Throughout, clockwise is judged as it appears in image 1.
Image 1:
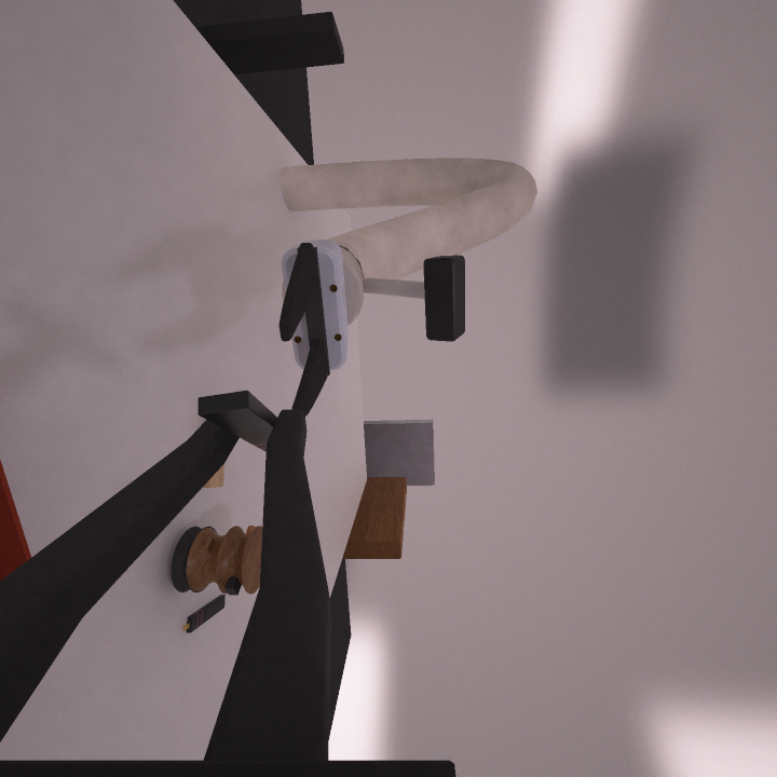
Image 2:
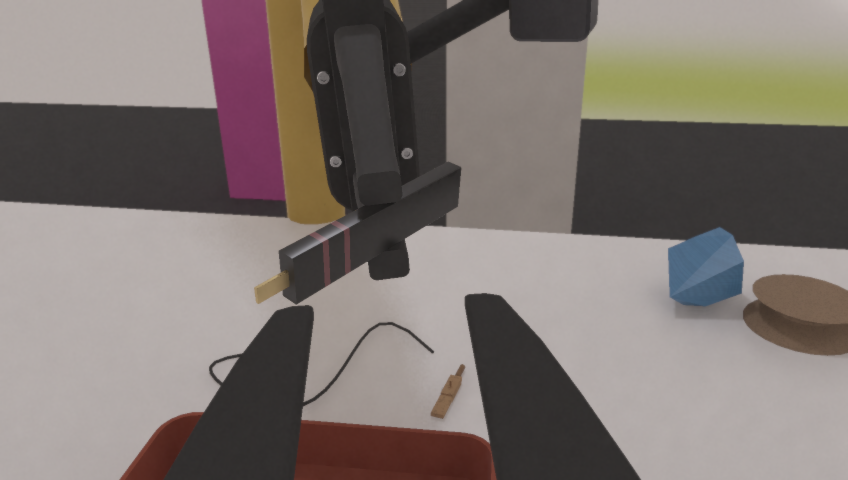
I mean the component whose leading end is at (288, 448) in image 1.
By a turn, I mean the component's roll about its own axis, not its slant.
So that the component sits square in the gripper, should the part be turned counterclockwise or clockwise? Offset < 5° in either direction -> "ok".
Clockwise
